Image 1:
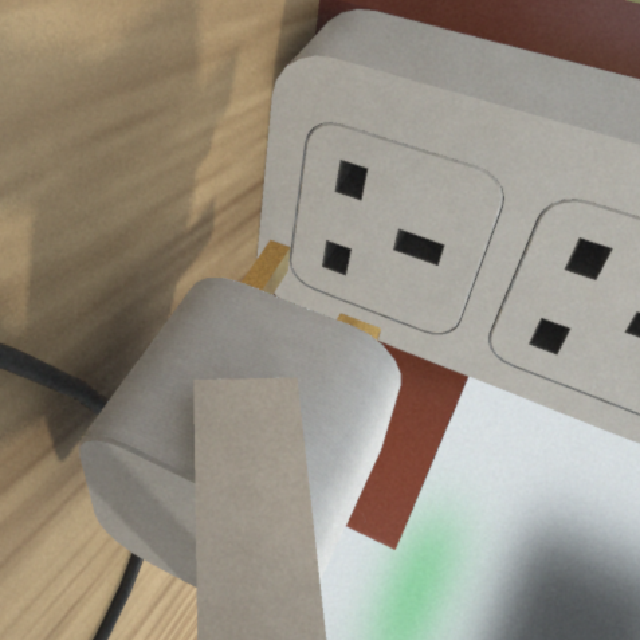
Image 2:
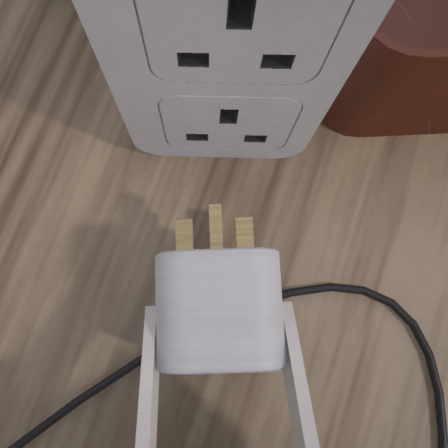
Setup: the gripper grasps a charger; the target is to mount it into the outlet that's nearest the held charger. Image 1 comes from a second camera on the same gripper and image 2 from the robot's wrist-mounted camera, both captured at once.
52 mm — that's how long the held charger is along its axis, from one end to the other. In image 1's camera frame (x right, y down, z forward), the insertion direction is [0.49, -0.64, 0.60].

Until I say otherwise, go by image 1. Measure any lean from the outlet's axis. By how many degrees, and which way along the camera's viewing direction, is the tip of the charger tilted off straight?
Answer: 4° toward the camera

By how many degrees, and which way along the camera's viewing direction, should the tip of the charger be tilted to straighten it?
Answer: 4° away from the camera

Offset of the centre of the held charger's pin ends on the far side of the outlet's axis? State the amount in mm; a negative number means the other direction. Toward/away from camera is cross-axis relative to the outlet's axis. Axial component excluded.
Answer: -3.2

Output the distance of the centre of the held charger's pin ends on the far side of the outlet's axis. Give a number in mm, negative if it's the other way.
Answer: -3.2
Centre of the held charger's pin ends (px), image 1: [322, 311]
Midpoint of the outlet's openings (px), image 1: [384, 235]
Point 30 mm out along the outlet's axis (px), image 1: [330, 325]
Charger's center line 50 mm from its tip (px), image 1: [195, 530]
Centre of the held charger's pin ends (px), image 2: [214, 211]
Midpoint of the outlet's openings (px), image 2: [227, 126]
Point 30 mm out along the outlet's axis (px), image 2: [225, 208]
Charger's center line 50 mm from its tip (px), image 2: [220, 359]
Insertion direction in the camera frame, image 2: [0.04, -0.99, 0.16]
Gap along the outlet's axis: 30.7 mm
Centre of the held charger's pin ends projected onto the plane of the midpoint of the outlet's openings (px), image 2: [216, 128]
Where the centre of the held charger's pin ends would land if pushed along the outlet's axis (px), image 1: [380, 219]
